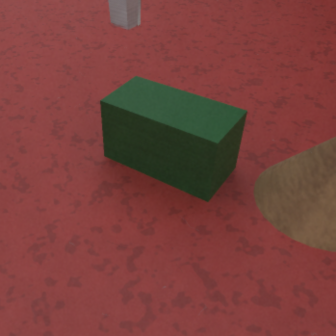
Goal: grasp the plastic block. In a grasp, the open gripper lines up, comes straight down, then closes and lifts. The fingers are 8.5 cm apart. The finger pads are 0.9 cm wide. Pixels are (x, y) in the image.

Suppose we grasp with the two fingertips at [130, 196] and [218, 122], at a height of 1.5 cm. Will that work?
Yes
